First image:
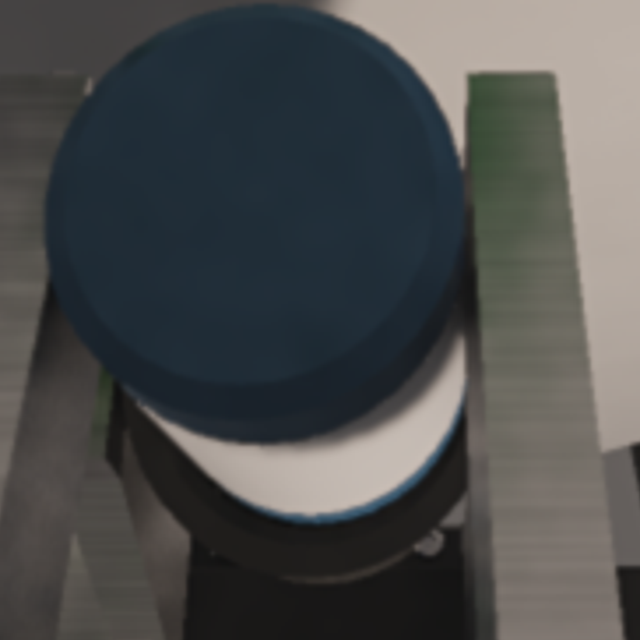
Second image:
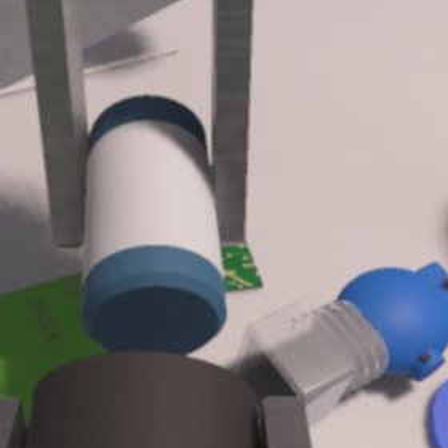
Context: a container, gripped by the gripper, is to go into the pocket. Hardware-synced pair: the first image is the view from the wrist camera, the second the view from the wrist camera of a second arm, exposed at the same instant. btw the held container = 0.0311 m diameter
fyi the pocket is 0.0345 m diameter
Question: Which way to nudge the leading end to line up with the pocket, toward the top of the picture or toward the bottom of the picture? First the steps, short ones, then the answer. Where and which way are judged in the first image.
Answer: Leading end at (322, 366), pocket at (313, 367)
Gap along the axis ≈ 17.7 mm
Pushed straight in, it lands at (325, 386)
Its miss has a component of 19.5 px toward the bottom of the picture
Scale that way ≈ 8.99 px/mm
Offset = 19.5 / 8.99 = 2.2 mm
So: up

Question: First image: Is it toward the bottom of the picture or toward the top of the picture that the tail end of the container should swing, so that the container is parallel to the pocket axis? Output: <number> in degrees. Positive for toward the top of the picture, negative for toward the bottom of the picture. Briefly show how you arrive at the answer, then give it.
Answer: Leading end at (322, 366)
50 mm back along its center line: (267, 233)
If it were straight, that would be at (307, 278)
The difference has a component of 45.8 px toward the top of the picture
At about 13.05 px/mm, that's 45.8 / 13.05 = 3.5 mm
Its tail end leans asin(3.5 / 50) = 4° that way, so its leading end points toward the bottom of the picture
So: -4

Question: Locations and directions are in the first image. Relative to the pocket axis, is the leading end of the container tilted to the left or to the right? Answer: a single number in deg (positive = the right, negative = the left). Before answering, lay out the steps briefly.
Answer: Leading end at (322, 366)
50 mm back along its center line: (267, 233)
If it were straight, that would be at (307, 278)
The difference has a component of 40.9 px to the left
At about 12.8 px/mm, that's 40.9 / 12.8 = 3.2 mm
Its tail end leans asin(3.2 / 50) = 4° that way, so its leading end points to the right
So: 4
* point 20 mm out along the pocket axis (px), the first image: (308, 341)
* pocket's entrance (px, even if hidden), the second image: (145, 406)
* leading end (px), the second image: (155, 326)
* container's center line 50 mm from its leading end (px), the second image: (149, 167)
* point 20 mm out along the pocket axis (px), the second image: (149, 322)
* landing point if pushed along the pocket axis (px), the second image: (152, 402)

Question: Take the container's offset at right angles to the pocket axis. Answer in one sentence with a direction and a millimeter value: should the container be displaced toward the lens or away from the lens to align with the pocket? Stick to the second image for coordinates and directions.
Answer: It should be displaced 2.3 mm away from the lens.

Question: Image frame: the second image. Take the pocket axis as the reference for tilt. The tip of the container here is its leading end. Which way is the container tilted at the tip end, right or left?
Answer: Right

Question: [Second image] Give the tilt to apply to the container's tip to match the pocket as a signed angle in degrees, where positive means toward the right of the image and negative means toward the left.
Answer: -3°

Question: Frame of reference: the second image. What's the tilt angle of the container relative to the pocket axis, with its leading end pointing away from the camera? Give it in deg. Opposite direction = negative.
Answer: -4
